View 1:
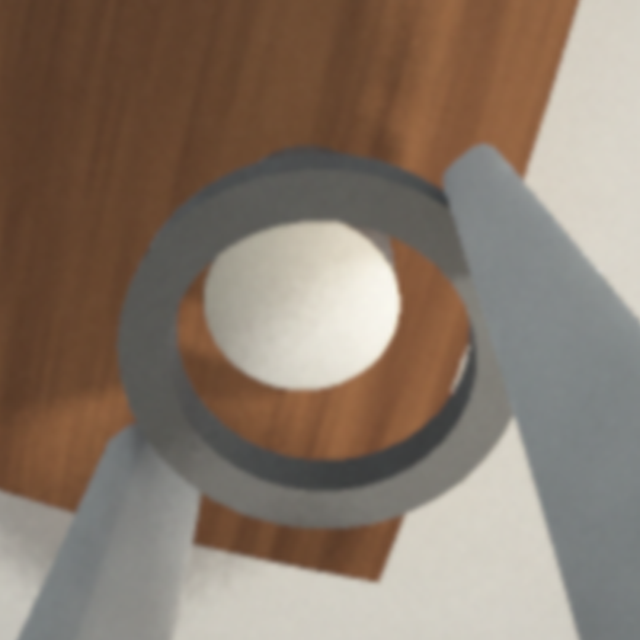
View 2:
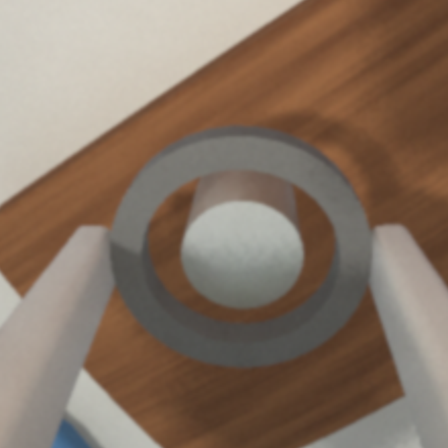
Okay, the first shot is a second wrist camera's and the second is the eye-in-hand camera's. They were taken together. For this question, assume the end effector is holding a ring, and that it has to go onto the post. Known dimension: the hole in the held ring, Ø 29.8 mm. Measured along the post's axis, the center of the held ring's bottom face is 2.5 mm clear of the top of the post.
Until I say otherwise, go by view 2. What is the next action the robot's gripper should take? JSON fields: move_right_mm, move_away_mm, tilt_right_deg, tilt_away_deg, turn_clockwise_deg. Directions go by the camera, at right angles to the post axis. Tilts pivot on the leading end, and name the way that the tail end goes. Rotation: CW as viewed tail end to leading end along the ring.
{"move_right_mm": 0.2, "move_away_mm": 3.4, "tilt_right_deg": 0, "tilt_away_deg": 0, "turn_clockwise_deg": 0}
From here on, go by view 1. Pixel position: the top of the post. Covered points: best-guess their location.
(300, 305)
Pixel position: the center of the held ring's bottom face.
(322, 338)
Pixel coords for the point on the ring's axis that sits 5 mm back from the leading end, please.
(322, 361)
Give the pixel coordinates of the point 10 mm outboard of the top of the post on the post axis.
(297, 350)
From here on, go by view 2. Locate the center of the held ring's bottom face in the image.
(241, 245)
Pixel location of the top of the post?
(242, 257)
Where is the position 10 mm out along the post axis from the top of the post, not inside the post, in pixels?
(240, 287)
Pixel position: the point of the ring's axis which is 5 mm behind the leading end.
(240, 259)
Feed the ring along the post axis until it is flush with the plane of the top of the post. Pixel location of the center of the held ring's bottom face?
(241, 238)
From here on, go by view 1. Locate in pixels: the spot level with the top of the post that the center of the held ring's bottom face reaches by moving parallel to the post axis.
(323, 327)
